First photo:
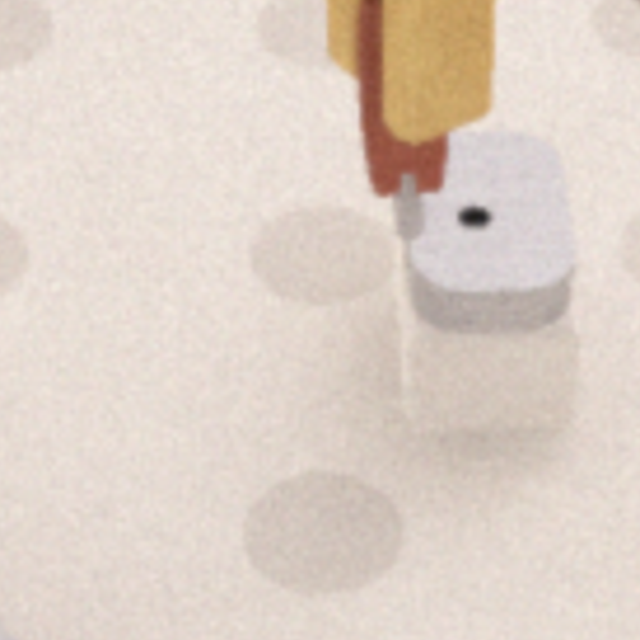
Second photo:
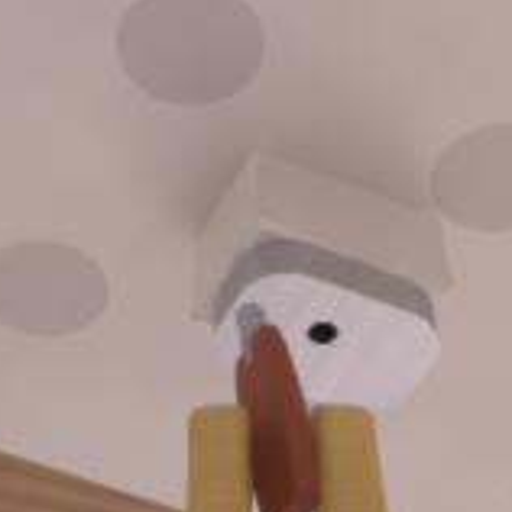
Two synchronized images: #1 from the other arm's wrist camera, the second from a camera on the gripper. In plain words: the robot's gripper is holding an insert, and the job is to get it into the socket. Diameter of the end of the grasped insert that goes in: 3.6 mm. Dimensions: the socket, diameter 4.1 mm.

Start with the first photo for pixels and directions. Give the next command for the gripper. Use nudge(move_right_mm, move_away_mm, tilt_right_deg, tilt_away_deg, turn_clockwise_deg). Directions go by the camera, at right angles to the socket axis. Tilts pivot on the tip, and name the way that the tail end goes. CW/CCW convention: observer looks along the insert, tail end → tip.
nudge(7.9, 17.2, 3, -6, 0)
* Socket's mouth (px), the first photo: (474, 217)
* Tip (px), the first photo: (409, 231)
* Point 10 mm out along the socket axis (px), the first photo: (478, 154)
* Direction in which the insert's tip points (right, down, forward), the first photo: [0.08, 0.69, 0.72]
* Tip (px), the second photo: (249, 313)
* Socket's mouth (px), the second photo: (322, 333)
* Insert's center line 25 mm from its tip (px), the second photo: (285, 476)
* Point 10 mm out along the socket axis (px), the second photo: (328, 387)
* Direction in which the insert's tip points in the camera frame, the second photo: [-0.13, -0.54, 0.83]
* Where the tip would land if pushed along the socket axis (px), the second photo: (246, 247)
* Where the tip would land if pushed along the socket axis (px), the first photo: (407, 309)
